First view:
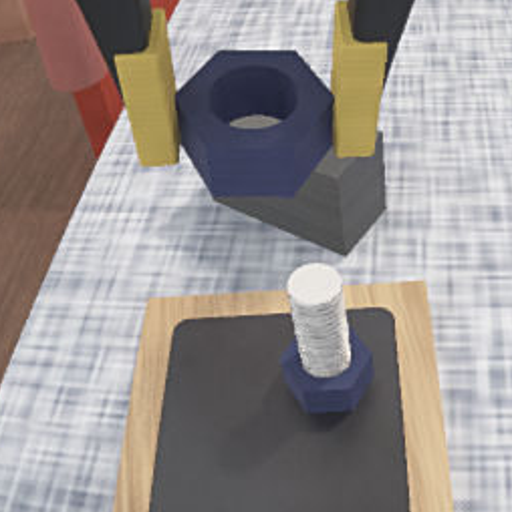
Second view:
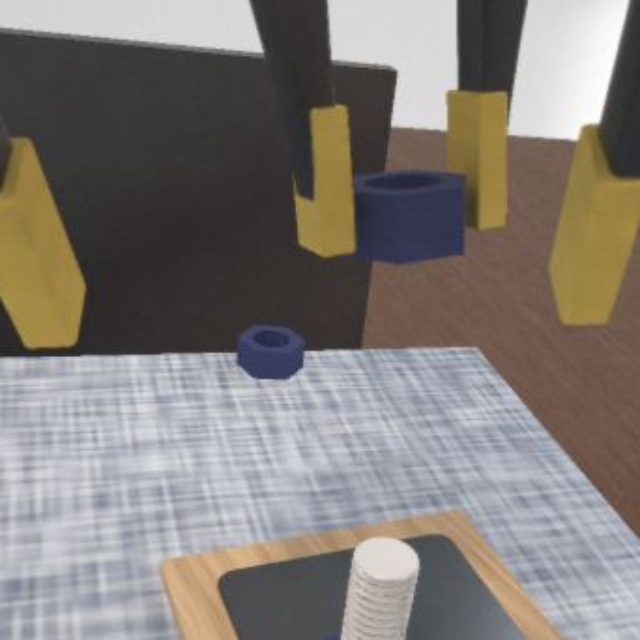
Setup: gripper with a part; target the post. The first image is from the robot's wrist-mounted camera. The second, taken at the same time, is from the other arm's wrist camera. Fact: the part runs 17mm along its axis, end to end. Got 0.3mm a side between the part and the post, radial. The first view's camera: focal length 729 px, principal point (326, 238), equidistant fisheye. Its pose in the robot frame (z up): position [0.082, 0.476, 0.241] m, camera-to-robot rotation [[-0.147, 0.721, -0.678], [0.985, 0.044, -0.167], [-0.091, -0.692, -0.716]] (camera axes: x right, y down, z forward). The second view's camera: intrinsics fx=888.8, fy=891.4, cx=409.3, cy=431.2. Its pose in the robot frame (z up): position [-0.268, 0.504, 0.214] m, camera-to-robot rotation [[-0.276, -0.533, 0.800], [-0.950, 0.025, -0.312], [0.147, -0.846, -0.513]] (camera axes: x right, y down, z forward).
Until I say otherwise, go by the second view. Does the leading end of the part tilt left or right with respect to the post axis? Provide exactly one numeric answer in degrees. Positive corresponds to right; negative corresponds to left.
10.7
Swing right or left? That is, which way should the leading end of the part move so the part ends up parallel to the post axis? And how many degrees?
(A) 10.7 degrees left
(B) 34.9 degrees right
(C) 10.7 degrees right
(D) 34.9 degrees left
A
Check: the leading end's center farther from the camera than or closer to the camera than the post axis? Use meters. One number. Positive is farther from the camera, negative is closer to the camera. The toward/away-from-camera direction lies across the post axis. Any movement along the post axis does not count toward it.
0.0266
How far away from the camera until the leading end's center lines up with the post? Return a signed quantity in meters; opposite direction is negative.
-0.0266
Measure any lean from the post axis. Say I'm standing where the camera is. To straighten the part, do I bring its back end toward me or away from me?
Toward
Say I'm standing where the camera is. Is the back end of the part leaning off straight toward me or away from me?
Away
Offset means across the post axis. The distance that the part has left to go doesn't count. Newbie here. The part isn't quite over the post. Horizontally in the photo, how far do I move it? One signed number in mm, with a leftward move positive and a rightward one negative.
-8.6 mm
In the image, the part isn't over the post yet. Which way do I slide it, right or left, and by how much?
Right, 8.6 mm
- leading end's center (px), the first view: (256, 145)
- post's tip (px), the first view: (313, 282)
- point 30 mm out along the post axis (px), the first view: (304, 222)
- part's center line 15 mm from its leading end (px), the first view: (253, 102)
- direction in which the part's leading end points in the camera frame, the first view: [-0.03, 0.57, 0.82]
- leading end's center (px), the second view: (405, 246)
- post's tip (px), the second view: (386, 556)
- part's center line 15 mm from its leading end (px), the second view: (403, 189)
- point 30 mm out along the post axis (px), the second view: (401, 471)
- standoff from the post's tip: 0.0840 m
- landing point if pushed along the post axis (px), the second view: (367, 499)
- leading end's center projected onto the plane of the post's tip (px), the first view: (297, 347)
